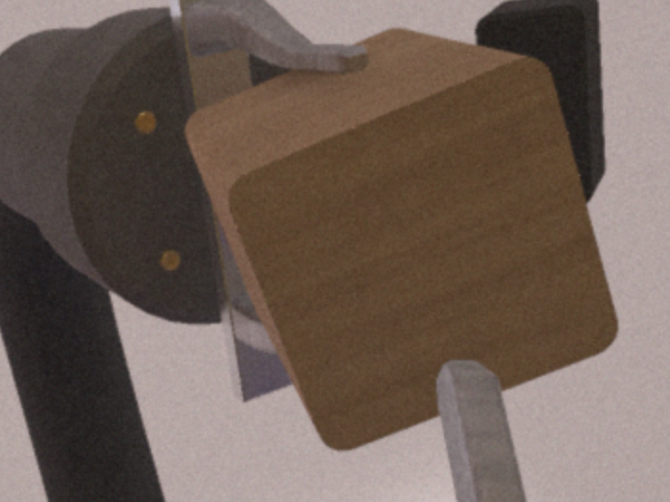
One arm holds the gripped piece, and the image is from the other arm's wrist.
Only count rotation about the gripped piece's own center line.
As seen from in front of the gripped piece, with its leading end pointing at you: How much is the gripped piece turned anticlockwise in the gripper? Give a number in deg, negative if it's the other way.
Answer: +12

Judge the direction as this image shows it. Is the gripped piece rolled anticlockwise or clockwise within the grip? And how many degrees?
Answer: anticlockwise, 12°

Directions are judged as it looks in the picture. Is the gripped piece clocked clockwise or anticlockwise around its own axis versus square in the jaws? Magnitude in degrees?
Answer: anticlockwise, 12°

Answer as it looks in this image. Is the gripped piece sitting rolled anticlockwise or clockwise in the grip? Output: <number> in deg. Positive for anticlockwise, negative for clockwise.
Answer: +12
